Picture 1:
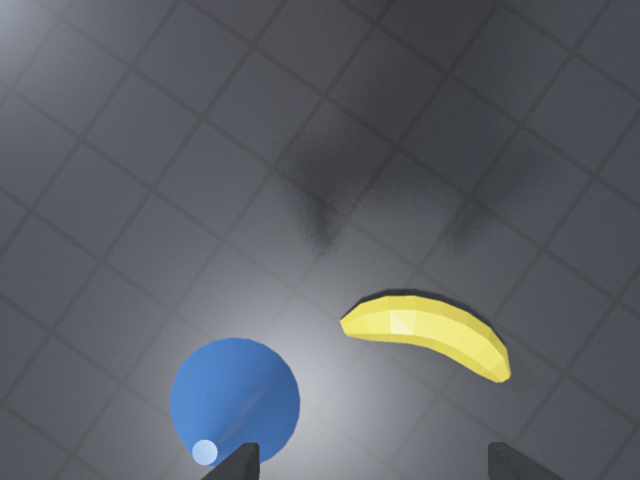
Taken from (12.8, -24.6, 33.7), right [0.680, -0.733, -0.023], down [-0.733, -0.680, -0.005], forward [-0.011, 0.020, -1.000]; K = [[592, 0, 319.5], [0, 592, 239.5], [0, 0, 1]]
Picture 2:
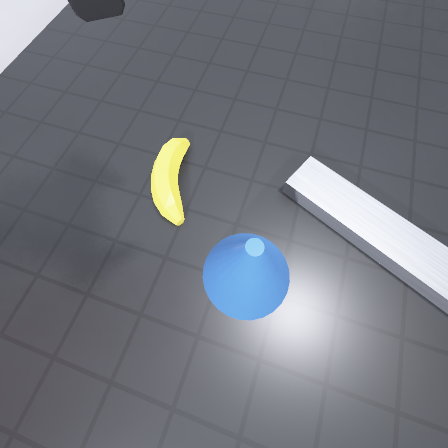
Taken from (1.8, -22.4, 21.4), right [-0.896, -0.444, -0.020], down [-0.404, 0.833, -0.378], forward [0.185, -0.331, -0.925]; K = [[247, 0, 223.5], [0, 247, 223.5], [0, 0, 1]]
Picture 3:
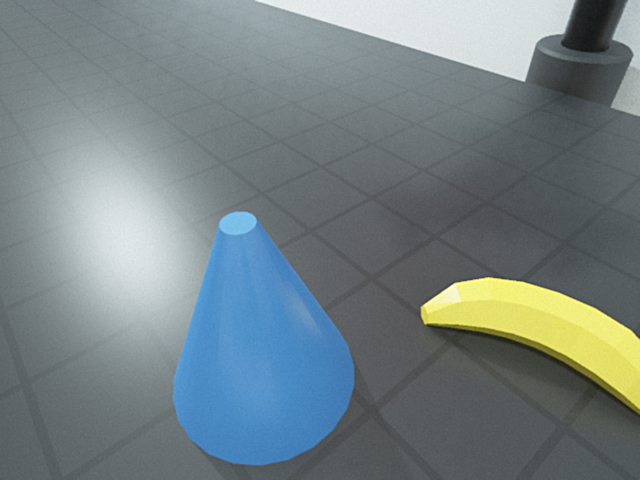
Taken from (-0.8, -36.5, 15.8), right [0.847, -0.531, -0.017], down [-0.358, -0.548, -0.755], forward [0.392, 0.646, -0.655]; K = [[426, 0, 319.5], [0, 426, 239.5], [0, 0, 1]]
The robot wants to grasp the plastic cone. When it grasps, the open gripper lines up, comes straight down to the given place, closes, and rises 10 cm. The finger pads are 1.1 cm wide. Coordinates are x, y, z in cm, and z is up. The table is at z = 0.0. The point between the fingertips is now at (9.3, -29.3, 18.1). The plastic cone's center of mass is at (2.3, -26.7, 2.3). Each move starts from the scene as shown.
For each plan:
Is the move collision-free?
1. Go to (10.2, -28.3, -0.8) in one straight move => No.
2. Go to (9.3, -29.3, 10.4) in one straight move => Yes.
